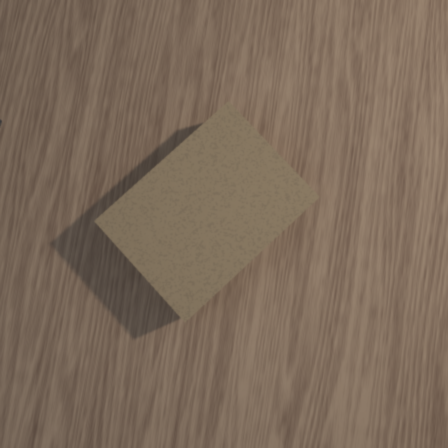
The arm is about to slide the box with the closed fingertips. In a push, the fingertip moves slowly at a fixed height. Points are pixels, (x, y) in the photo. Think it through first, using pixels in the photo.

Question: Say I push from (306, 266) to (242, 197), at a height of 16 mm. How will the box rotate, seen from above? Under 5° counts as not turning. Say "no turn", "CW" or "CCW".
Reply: Center of mass: (208, 211)
Looking along the push, its line passes 35 mm right of the center of mass.
Pushing on the right turns it counterclockwise.
Answer: CCW
